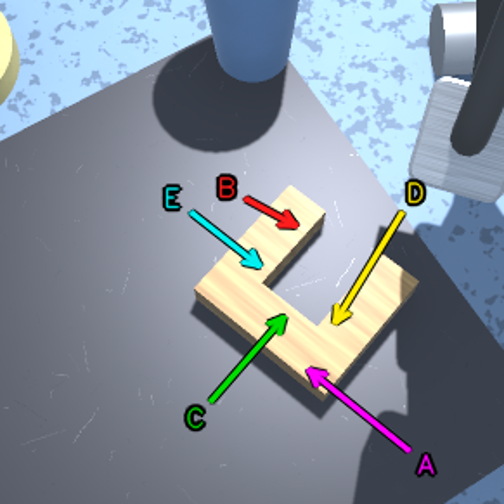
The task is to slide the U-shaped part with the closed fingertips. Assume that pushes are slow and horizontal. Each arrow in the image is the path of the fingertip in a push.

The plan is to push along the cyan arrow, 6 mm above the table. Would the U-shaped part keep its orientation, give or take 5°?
Yes

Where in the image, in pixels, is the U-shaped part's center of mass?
[299, 297]

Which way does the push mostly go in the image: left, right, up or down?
right

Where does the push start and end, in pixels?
From [192, 212] to [258, 265]
